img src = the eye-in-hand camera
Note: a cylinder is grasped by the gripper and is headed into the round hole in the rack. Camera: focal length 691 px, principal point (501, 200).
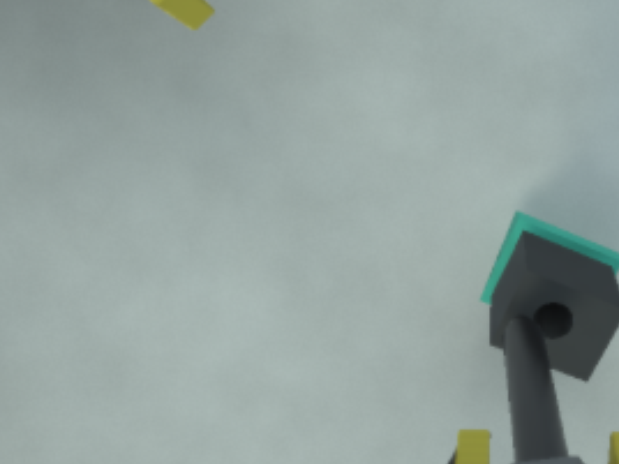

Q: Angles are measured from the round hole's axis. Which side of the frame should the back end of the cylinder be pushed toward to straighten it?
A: Left

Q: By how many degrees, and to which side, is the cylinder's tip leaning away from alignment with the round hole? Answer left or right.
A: 3 degrees, left

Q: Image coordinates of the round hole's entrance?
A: (553, 320)

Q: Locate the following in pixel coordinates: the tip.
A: (521, 324)

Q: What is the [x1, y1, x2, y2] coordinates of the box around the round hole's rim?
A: [532, 302, 573, 338]

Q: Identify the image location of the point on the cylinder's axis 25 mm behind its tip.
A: (529, 378)

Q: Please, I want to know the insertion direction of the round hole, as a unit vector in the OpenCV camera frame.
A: [0.00, -0.34, 0.94]

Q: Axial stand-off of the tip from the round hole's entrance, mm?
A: 0.3 mm

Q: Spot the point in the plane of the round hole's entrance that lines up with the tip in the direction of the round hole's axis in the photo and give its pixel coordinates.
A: (521, 324)
